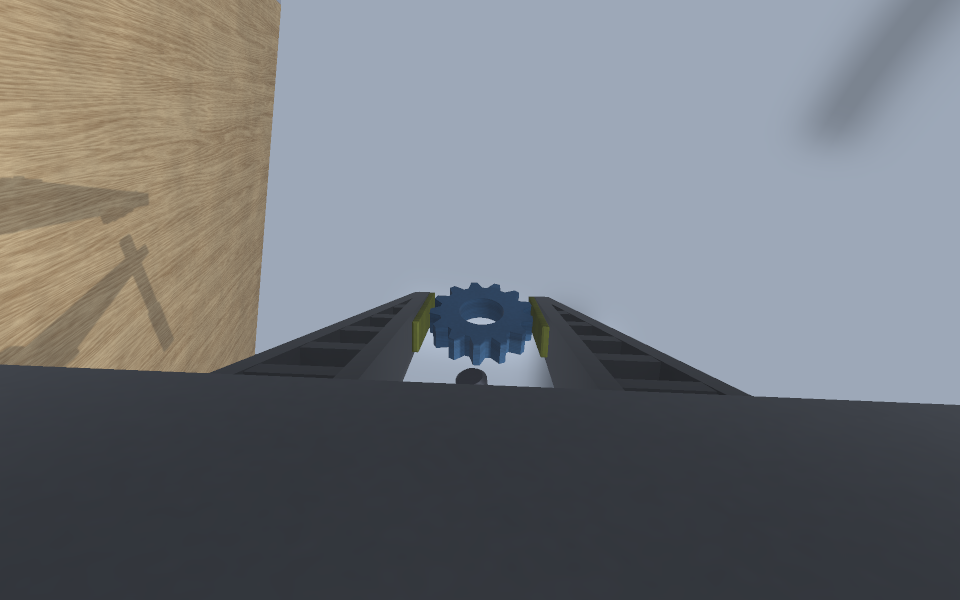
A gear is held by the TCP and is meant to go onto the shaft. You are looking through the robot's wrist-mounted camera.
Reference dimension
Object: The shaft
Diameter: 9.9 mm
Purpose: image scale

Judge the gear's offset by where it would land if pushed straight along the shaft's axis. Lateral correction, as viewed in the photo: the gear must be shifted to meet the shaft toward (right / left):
Left

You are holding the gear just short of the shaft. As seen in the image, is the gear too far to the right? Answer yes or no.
Yes

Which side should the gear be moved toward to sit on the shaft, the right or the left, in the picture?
left

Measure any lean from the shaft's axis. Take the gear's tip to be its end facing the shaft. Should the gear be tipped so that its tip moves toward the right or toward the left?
Its tip should move toward the right.

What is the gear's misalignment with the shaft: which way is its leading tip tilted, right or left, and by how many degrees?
Left, 7 degrees

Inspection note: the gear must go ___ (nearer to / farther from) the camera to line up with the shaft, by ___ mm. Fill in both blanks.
Nearer to, 3.4 mm

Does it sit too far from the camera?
Yes.

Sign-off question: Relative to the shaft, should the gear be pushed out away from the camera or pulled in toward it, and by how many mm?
In toward the camera, 3.4 mm
